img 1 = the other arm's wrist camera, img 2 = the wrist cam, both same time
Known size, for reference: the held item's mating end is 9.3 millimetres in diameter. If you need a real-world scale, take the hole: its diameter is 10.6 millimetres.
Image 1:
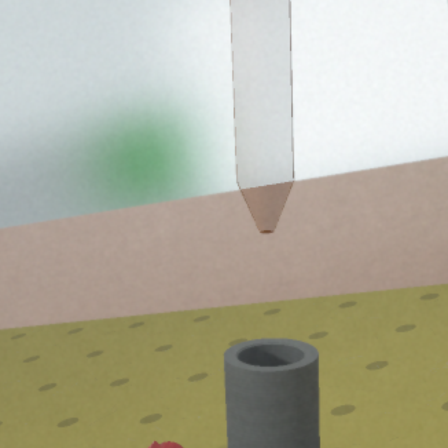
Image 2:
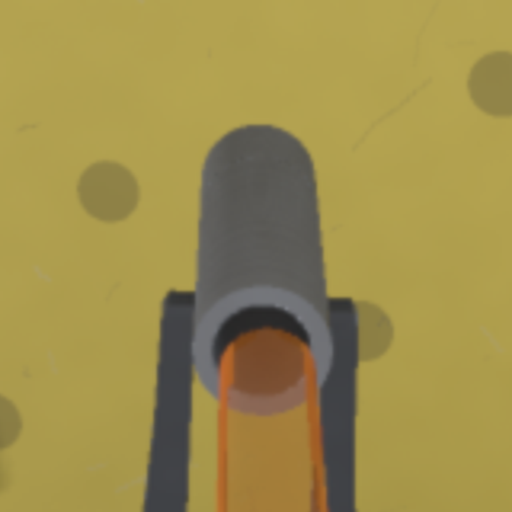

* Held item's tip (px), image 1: [266, 231]
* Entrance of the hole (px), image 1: [271, 353]
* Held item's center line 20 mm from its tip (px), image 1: [263, 107]
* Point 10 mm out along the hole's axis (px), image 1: [269, 293]
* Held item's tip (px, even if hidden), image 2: [266, 340]
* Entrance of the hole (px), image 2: [262, 351]
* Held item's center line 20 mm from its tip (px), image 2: [269, 423]
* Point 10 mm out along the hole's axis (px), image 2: [263, 388]
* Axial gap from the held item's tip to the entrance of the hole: 17.8 mm
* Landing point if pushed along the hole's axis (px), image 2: [265, 277]
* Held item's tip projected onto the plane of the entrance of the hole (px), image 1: [269, 336]

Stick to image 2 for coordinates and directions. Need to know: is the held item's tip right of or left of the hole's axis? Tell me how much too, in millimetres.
0.5 mm right

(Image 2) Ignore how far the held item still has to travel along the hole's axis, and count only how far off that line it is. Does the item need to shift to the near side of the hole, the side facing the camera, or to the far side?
far
